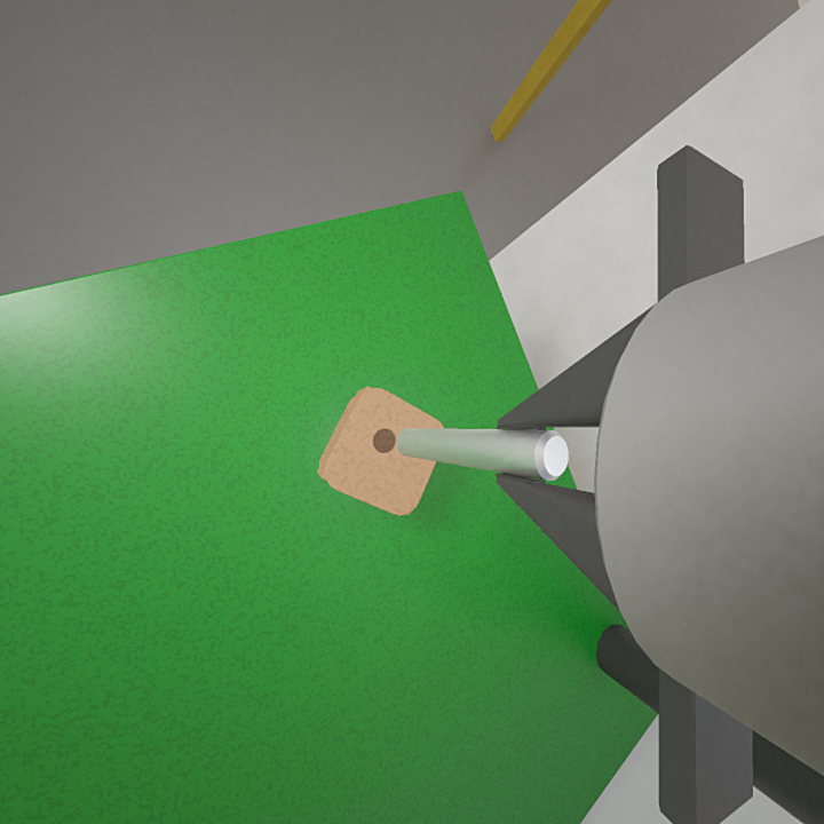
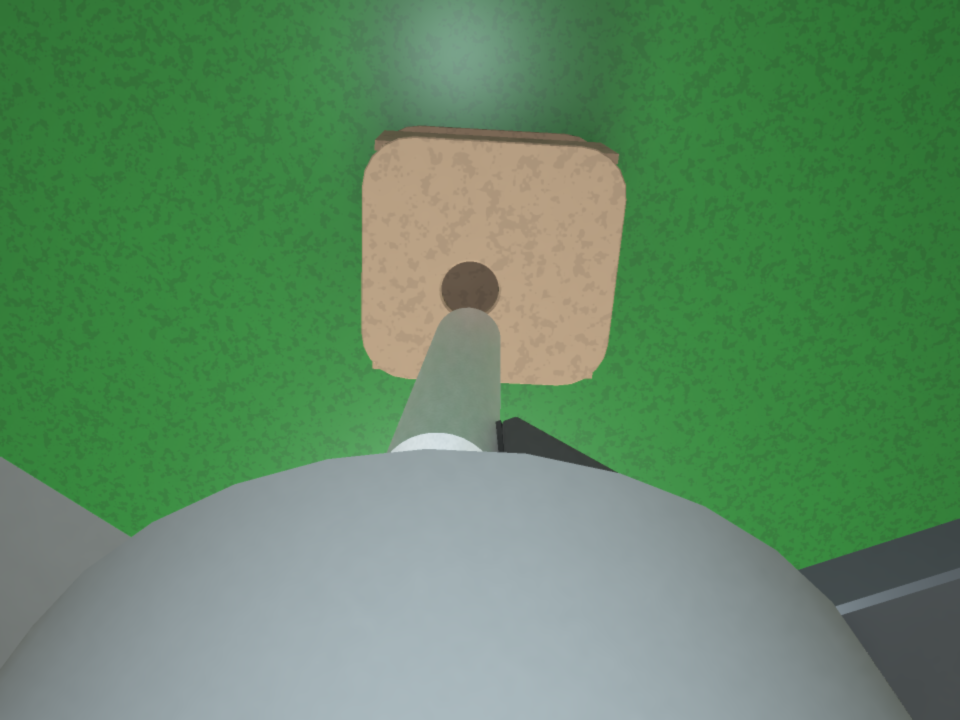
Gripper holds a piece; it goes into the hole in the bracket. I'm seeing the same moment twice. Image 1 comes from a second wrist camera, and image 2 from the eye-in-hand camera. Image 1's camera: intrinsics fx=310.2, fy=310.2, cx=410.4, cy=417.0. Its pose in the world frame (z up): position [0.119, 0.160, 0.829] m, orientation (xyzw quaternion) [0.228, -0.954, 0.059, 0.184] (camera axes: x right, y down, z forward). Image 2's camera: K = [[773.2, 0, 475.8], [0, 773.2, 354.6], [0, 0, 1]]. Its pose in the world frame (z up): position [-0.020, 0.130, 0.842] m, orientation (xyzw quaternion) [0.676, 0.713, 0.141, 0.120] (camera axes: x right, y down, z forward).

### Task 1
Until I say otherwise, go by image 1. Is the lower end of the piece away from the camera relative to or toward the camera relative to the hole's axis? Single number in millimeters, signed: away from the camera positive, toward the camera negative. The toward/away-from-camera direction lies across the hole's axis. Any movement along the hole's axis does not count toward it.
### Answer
0.1
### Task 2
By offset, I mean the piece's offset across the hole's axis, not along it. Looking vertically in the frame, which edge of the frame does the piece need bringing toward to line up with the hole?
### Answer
The bottom edge
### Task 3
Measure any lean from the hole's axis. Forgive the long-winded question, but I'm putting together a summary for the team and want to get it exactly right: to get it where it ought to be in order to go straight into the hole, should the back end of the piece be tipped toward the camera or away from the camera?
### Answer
Toward
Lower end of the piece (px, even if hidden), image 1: (407, 442)
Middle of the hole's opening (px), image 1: (385, 441)
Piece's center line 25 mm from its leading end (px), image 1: (429, 444)
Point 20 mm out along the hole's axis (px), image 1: (393, 442)
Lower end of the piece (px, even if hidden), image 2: (468, 338)
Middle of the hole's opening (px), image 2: (470, 290)
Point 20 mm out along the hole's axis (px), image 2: (471, 309)
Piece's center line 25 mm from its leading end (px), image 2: (463, 361)
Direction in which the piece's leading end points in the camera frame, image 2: [0.03, -0.24, 0.97]
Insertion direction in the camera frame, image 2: [-0.02, -0.36, 0.93]
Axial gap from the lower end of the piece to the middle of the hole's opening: 44.9 mm
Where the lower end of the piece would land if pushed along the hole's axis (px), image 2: (466, 290)
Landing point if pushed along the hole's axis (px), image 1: (385, 439)
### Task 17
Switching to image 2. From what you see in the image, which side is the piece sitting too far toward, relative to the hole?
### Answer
The left
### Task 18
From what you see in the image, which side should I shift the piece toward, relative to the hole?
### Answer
The right
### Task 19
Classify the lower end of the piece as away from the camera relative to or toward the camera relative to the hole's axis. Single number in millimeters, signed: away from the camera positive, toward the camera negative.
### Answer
0.2
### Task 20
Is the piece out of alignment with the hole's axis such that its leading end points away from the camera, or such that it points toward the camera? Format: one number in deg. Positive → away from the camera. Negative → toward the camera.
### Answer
7.8
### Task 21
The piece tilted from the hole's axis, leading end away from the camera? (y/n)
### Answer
Yes
